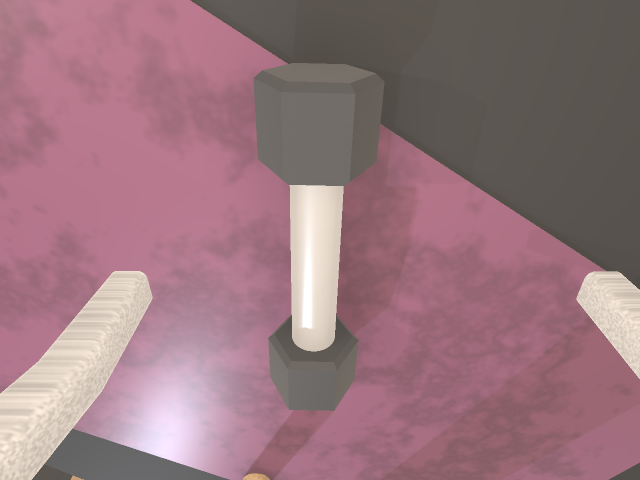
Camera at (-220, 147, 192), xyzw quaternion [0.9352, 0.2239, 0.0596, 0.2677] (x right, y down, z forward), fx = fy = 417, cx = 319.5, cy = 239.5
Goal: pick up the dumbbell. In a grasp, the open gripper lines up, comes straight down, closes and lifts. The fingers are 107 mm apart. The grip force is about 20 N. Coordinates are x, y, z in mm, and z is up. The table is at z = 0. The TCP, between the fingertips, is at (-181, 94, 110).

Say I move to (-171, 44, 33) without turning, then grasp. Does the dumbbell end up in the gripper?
No

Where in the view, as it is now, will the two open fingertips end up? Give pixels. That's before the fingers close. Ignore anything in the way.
(202, 266) and (430, 266)

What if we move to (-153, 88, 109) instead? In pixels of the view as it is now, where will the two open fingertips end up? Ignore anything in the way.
(246, 335) and (639, 336)

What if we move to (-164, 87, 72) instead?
(232, 249) and (544, 249)

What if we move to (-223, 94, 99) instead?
(0, 197) and (429, 197)

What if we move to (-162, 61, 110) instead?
(184, 386) and (546, 387)

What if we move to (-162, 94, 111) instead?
(222, 316) and (639, 317)
